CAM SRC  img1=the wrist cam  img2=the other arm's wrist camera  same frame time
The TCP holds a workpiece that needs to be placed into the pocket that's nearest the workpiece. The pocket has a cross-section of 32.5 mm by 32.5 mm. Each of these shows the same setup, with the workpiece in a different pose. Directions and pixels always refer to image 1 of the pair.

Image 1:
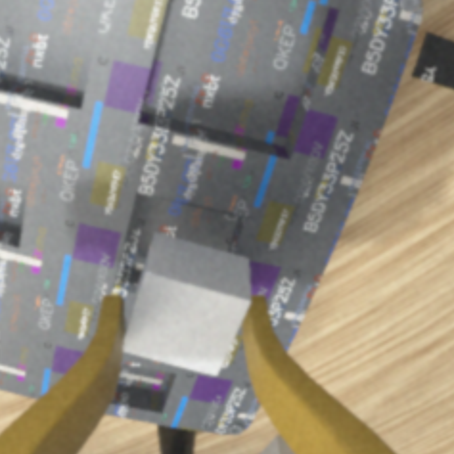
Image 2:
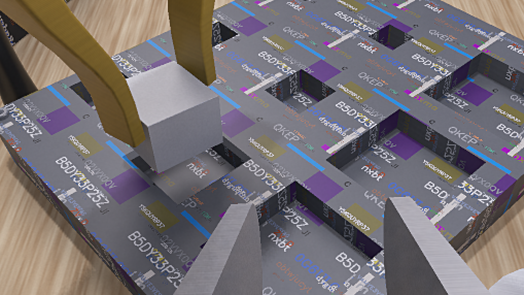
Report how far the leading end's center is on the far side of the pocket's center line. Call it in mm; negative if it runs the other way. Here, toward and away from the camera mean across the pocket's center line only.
+4.0

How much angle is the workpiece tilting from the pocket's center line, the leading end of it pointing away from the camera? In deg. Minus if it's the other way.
+1

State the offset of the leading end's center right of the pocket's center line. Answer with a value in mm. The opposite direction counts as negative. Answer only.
+2.0

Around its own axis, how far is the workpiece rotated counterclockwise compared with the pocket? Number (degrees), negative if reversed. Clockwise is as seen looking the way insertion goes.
-2
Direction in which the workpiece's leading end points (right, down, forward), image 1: [0.08, -0.36, 0.93]

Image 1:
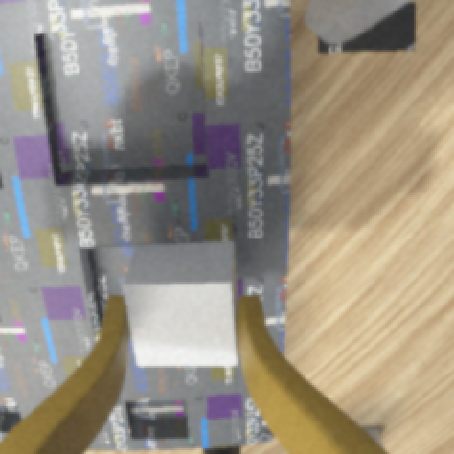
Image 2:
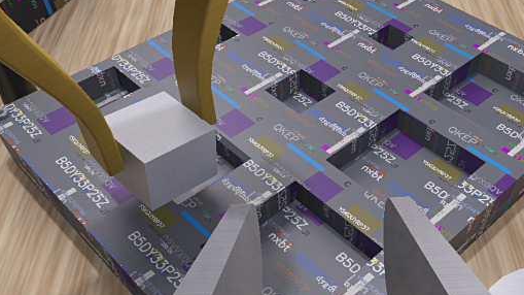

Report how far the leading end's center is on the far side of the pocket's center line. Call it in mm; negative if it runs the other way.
-9.6

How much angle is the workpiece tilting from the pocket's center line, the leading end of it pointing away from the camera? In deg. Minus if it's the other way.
0

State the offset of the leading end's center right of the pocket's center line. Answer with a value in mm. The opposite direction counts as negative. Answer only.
+14.5

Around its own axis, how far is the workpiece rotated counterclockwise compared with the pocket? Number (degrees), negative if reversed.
+3
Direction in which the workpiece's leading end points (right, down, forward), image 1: [0.12, -0.35, 0.93]

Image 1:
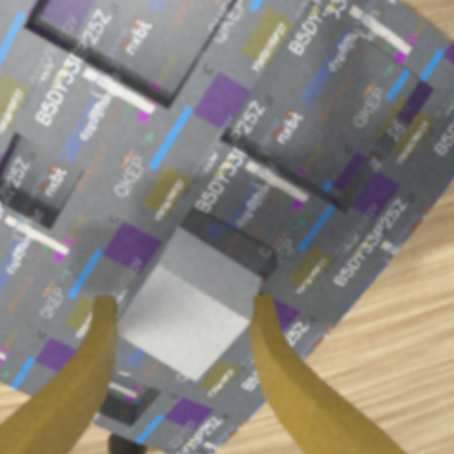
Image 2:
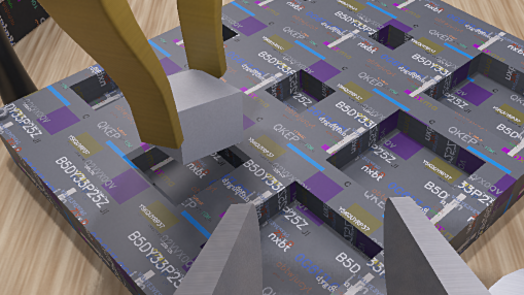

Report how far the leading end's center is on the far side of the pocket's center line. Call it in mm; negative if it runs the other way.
-1.5

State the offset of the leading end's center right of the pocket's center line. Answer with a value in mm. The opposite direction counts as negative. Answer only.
-5.3

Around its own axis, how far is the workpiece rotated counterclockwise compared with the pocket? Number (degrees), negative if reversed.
+1
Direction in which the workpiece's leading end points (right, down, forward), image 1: [0.25, -0.35, 0.90]
